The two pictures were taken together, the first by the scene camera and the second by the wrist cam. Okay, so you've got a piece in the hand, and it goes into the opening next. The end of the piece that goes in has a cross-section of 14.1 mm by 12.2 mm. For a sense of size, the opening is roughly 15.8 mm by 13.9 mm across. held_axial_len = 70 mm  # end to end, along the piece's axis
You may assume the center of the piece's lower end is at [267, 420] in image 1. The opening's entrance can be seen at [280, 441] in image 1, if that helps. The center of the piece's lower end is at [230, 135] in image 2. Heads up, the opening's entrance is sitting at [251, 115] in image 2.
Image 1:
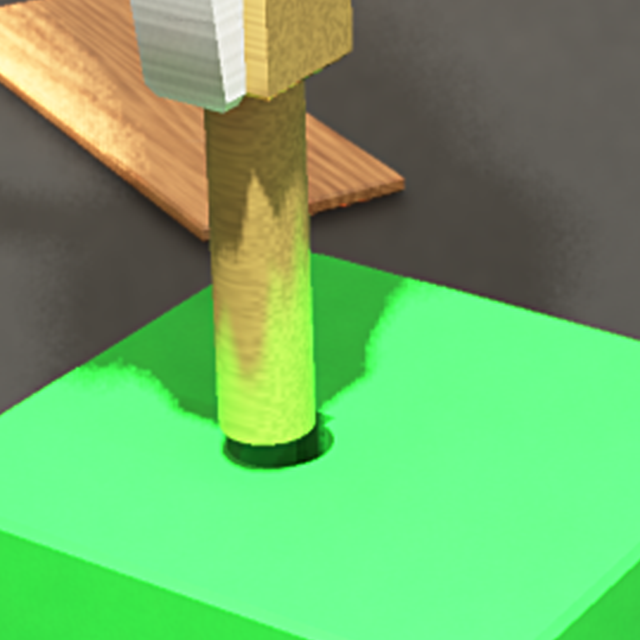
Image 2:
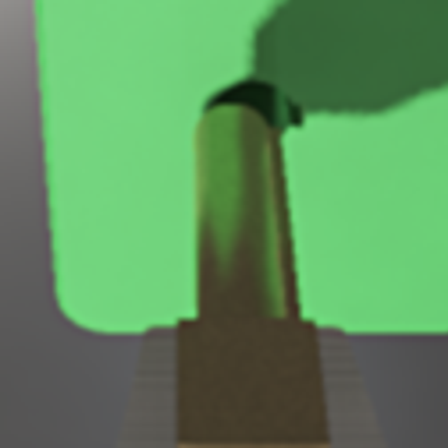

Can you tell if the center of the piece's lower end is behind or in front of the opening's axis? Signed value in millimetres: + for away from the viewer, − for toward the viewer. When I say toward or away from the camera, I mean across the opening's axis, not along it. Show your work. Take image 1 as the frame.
Image 1: tip at [267, 420], opening at [280, 441]
Image 2: tip at [230, 135], opening at [251, 115]
Let g be the gap along the axis, d the offset away from image 1's camera, and s the offset to the right in image 1
s ≈ -1.6 mm
In image 1 it looks 2.7 mm out along the axis: 0.87 g + 0.49 d = 2.7
In image 2 it looks -3.6 mm across the axis (right is positive): 0.87 d + 0.49 s = -3.6
Solving: g = 4.9 mm, d = -3.2 mm
Answer: -3.2

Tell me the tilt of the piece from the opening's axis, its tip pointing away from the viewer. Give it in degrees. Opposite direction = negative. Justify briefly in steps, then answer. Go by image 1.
If it were straight, the piece would be seen about 61° from end-on
It's seen about 60° from end-on
Its back end leans 61 - 60 = 1° toward the viewer, so its tip points away from the viewer
Answer: +1
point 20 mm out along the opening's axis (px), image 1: [275, 301]
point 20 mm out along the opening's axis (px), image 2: [258, 191]
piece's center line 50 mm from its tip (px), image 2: [243, 368]
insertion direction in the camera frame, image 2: [-0.01, -0.68, 0.73]
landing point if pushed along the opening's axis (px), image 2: [229, 118]
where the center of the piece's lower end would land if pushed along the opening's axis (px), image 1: [268, 454]

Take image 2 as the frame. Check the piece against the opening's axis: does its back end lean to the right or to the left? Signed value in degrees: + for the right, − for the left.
0
